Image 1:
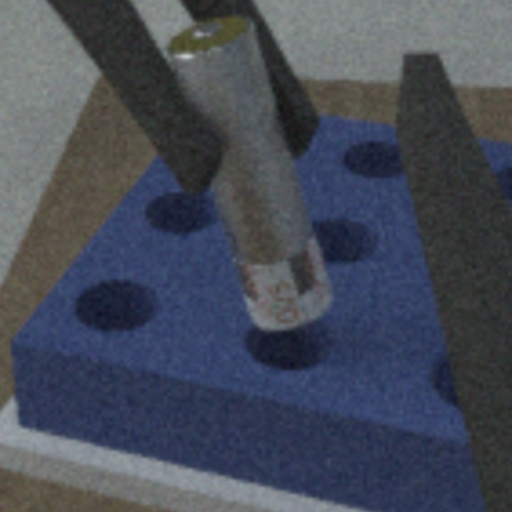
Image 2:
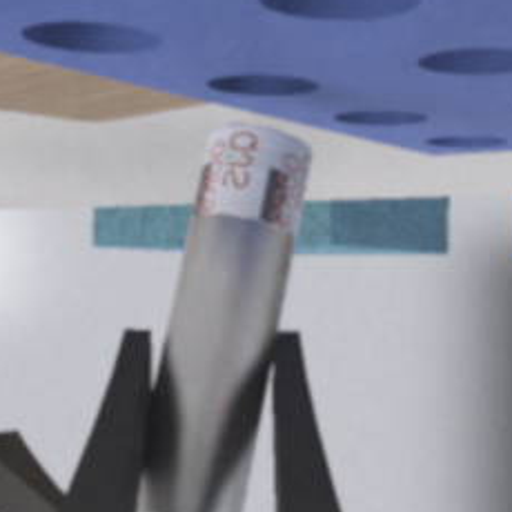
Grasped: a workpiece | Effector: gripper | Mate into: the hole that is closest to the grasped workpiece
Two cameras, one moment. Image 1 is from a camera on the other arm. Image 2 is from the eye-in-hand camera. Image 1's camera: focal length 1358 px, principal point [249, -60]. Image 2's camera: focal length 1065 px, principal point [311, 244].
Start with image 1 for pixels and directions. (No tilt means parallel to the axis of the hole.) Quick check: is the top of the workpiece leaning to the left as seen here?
Yes.
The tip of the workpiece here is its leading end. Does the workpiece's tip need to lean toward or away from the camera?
It needs to lean away from the camera.
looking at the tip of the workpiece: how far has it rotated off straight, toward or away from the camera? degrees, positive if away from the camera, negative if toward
-4°
